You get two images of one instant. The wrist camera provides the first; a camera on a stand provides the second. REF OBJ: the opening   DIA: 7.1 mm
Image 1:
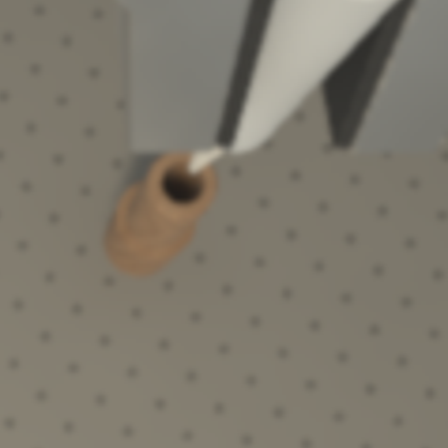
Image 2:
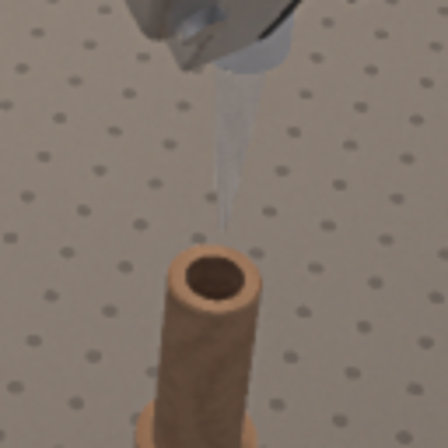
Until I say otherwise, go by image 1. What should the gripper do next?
It's lined up and straight, so guide it straight in.
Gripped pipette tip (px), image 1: (193, 168)
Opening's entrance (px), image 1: (183, 183)
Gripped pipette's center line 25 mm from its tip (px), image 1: (229, 120)
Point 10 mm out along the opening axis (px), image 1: (194, 168)
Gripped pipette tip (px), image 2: (222, 227)
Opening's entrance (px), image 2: (214, 277)
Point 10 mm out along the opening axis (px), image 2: (221, 218)
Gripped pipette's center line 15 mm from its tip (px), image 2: (233, 134)
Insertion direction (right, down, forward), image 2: [-0.01, 0.78, 0.63]
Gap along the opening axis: 8.7 mm
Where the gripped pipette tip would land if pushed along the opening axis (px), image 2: (216, 279)
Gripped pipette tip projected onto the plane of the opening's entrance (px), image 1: (183, 181)
